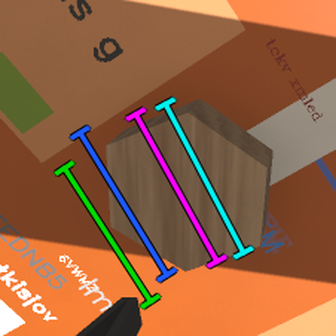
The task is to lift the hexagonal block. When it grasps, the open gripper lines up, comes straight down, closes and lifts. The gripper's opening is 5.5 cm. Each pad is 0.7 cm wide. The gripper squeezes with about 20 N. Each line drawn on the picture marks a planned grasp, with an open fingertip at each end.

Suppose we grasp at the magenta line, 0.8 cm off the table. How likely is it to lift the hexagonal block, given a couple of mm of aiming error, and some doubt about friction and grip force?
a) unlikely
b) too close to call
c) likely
c
